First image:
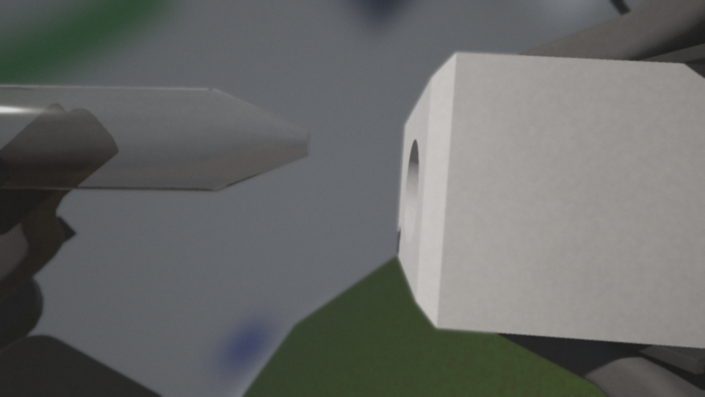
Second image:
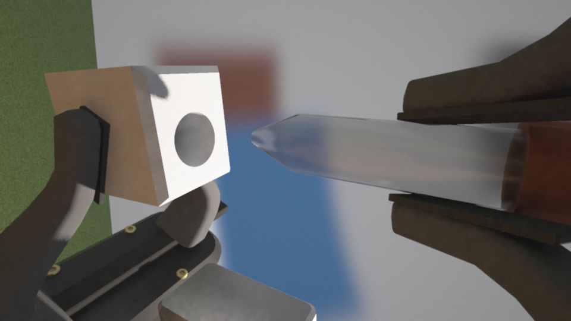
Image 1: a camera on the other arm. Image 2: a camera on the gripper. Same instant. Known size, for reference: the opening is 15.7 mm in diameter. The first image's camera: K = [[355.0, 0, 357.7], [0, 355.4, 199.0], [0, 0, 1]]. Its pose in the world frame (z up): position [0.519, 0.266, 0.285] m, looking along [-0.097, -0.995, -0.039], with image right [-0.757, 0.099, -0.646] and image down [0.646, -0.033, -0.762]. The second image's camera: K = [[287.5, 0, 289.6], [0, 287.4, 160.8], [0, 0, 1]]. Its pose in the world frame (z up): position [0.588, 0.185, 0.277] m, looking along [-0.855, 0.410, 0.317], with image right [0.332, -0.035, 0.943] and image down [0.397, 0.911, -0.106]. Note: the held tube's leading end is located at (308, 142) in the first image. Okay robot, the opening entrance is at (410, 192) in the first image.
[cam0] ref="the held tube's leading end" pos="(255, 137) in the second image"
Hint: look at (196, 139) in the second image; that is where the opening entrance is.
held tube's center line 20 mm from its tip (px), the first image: (175, 140)
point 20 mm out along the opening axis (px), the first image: (278, 183)
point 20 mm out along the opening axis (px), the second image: (255, 144)
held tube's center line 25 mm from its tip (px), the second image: (340, 148)
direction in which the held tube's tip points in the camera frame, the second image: [-0.87, -0.14, 0.47]
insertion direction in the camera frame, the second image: [-0.89, -0.09, 0.44]
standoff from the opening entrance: 16 mm
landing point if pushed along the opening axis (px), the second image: (211, 134)
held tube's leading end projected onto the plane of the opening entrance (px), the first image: (413, 149)
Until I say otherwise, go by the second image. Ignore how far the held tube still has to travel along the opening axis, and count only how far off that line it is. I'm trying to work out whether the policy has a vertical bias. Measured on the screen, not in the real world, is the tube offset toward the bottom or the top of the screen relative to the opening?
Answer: Top
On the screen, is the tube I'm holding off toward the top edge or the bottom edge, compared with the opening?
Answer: top
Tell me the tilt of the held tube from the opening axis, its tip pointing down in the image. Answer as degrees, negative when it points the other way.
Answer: -3
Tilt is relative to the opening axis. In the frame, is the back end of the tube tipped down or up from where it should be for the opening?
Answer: down
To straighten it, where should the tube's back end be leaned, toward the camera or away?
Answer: It should be leaned away from the camera.
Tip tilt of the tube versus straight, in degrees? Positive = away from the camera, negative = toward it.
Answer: +2°
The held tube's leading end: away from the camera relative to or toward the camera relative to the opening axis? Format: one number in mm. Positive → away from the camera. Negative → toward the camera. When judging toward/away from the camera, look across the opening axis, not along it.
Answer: +6
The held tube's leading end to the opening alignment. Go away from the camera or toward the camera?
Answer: toward
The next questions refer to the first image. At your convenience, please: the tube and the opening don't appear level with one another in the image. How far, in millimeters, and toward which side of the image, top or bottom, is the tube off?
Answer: Toward the top, 6 mm
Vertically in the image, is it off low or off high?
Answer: High
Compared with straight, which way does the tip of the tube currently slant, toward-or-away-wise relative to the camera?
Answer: Away from the camera
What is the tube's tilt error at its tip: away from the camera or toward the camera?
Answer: The tip is off by 3° away from the camera.
